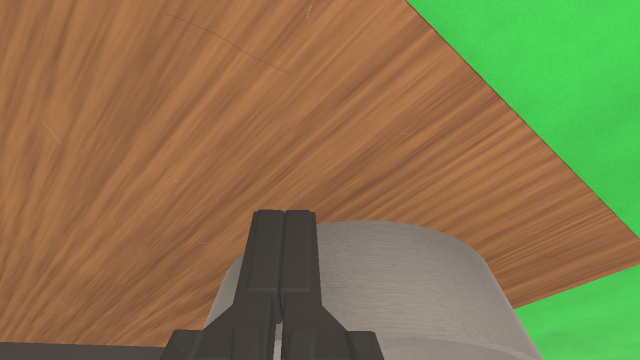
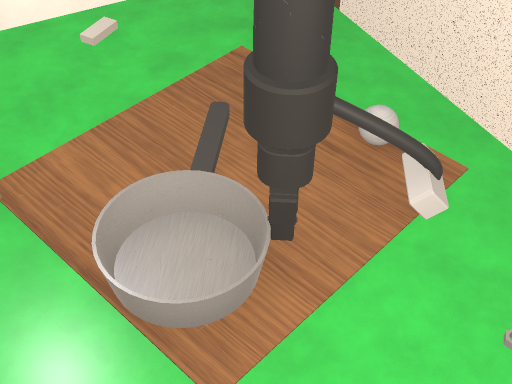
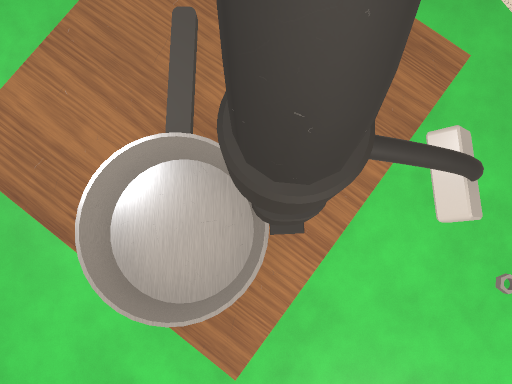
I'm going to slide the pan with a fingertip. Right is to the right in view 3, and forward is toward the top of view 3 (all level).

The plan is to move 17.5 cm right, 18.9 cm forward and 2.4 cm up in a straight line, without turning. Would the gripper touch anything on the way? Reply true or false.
false
